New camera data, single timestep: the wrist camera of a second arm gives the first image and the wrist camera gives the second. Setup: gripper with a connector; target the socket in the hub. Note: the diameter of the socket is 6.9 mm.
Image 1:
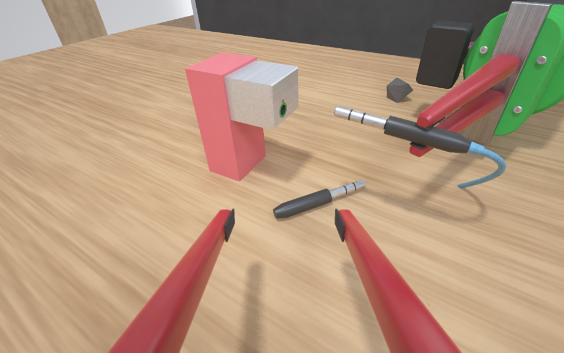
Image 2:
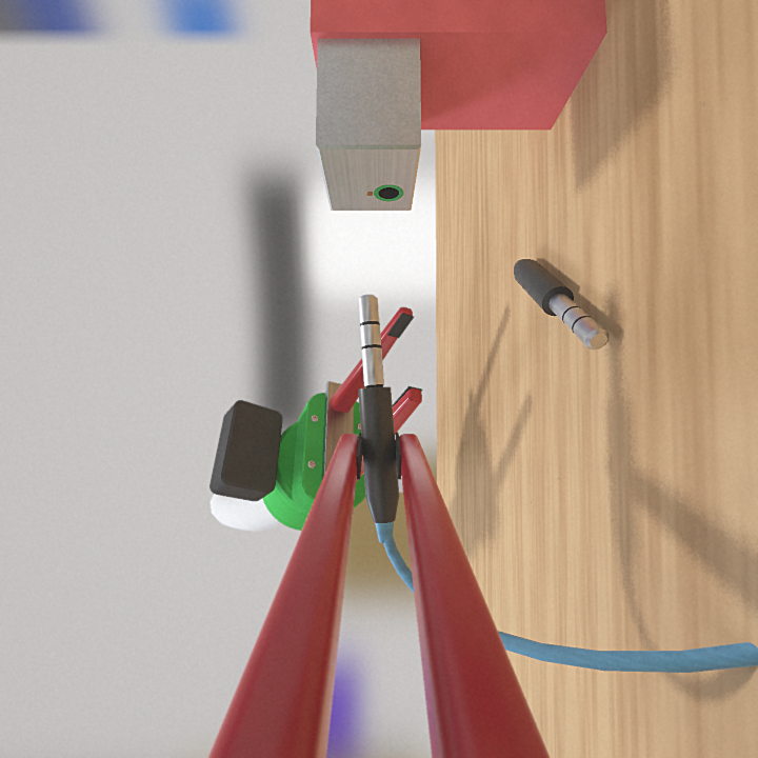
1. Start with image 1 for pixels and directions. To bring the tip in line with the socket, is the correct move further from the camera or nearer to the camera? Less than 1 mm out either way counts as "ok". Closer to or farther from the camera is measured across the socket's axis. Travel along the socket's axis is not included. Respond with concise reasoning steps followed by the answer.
Image 1: tip at (335, 110), socket at (283, 110)
Image 2: tip at (367, 296), socket at (388, 193)
Let g be the gap along the axis, d the offset away from image 1's camera, and s the offset downward in image 1
s ≈ -5.8 mm
In image 1 it looks 29.6 mm out along the axis: 0.89 g + 0.45 d + 0.01 s = 29.6
In image 2 it looks 30.3 mm out along the axis: 0.86 g - 0.44 d + 0.25 s = 30.3
Solving: g = 35.1 mm, d = -3.5 mm
Answer: further

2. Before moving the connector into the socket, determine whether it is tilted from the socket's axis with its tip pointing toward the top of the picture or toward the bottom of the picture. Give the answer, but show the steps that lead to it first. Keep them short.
Tip at (335, 110)
50 mm back along its center line: (425, 135)
If it were straight, that would be at (427, 128)
The difference has a component of 6.6 px toward the bottom of the picture
At about 2.0 px/mm, that's 6.6 / 2.0 = 3.3 mm
Its tail end leans asin(3.3 / 50) = 4° that way, so its tip points toward the top of the picture
Answer: up
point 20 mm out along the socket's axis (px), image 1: (311, 116)
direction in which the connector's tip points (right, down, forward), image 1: [-0.88, -0.33, 0.35]
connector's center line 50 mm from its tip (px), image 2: (379, 452)
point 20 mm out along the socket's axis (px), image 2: (388, 251)
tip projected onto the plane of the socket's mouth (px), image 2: (368, 194)
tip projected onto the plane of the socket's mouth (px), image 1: (282, 100)

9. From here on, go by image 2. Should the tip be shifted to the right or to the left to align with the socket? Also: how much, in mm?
right, 6.9 mm
